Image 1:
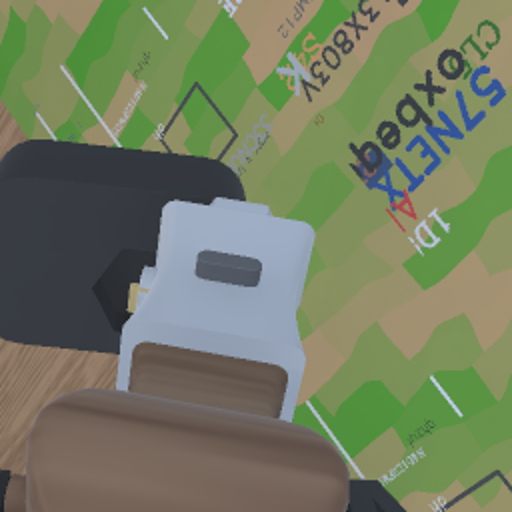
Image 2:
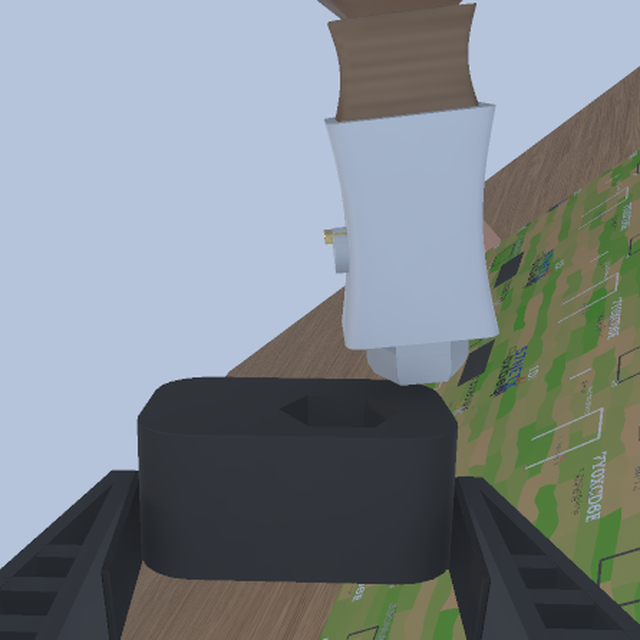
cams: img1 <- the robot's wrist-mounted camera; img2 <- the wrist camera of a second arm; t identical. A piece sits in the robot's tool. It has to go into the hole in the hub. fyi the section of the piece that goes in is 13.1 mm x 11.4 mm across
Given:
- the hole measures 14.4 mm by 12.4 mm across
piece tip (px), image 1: [236, 235]
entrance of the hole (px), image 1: [144, 293]
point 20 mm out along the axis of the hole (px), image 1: [138, 365]
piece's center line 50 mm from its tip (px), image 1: [183, 500]
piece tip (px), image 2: [418, 368]
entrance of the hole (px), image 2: [339, 410]
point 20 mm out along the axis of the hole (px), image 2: [343, 239]
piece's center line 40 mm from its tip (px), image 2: [400, 41]
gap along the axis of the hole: 3 mm
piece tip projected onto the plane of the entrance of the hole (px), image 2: [417, 387]
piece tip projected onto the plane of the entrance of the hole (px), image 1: [236, 228]
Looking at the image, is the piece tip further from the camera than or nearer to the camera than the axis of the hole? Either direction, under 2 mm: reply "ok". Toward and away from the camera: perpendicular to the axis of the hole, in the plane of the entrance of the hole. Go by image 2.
further
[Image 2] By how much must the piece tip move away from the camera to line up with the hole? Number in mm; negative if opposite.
-12
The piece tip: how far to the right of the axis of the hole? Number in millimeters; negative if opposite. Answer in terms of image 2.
10
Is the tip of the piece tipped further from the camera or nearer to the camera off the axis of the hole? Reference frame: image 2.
further
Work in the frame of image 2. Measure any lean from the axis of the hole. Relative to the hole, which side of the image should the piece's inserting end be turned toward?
Left
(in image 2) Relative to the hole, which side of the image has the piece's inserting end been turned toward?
Right
